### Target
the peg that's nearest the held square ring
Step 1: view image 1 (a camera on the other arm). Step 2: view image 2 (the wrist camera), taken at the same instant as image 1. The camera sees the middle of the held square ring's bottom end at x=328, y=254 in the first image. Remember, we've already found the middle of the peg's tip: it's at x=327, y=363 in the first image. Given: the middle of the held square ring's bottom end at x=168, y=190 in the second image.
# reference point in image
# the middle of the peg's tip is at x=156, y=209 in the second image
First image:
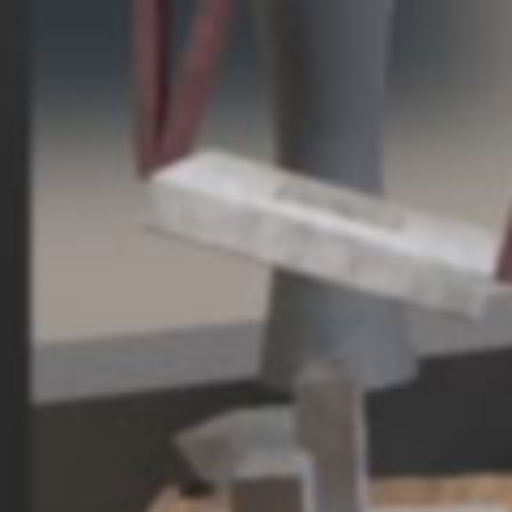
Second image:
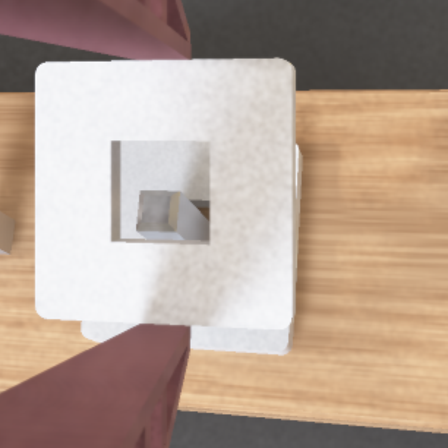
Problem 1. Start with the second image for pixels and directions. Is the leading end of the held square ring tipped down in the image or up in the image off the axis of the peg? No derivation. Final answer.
Up

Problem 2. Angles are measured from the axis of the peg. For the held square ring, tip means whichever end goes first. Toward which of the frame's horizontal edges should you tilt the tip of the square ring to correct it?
Toward the bottom edge
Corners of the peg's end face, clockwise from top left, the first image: x=310, y=360, x=349, y=359, x=344, y=367, x=304, y=368
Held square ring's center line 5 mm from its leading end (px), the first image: x=340, y=210
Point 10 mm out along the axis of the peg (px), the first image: x=323, y=273
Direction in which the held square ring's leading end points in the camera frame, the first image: [-0.29, 0.96, 0.06]
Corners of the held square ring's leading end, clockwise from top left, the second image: x=48, y=64, x=296, y=60, x=296, y=323, x=48, y=311
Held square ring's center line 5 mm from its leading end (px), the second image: x=160, y=192
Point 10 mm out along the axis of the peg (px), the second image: x=137, y=192
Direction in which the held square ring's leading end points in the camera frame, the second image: [0.24, 0.00, 0.97]
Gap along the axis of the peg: 11.3 mm
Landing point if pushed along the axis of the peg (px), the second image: x=187, y=209
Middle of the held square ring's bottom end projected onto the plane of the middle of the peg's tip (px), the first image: x=332, y=354
